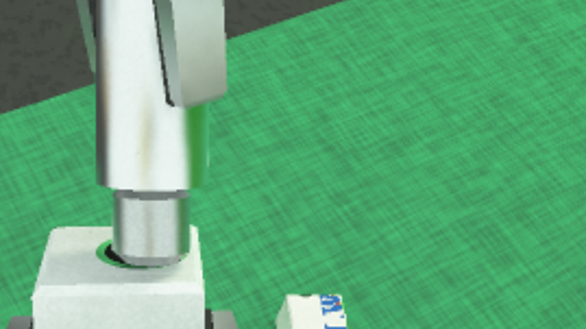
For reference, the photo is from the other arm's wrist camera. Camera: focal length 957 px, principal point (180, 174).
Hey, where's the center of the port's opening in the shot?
(142, 250)

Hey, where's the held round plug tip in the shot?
(151, 260)

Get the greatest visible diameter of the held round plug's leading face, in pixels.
54 px

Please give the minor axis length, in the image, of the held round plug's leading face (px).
12 px

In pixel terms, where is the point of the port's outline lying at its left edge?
(104, 251)

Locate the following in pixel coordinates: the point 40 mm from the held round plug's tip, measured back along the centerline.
(153, 33)

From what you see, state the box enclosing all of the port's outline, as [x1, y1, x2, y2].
[104, 236, 180, 265]

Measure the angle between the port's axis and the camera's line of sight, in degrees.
68°

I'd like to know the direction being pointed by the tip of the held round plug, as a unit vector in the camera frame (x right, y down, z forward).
[-0.01, 0.99, 0.13]

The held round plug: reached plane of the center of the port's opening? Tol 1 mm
yes

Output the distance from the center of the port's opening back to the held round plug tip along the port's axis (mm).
1.0 mm

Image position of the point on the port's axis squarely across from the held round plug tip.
(142, 245)

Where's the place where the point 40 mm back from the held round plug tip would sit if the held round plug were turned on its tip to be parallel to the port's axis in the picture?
(145, 36)

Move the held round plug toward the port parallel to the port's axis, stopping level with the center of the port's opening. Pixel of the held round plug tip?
(151, 265)

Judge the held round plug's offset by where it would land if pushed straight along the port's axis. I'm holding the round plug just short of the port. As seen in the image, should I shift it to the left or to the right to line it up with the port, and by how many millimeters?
To the left, 1.5 mm

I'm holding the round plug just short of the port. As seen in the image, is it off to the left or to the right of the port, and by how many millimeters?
To the right, 1.5 mm

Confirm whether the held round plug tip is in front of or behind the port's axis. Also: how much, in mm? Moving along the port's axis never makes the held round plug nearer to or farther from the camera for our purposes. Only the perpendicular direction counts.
in front, 7.2 mm

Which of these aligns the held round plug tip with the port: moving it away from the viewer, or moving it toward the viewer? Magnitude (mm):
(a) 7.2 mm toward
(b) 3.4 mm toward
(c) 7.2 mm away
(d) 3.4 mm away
c

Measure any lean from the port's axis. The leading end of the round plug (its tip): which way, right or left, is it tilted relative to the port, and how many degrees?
Left, 2°

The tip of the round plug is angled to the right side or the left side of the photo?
It is angled to the left side.

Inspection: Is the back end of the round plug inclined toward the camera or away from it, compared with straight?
The back end is inclined 10° away from the camera.

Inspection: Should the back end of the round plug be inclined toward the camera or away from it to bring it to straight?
The back end should be inclined 10° toward the camera.
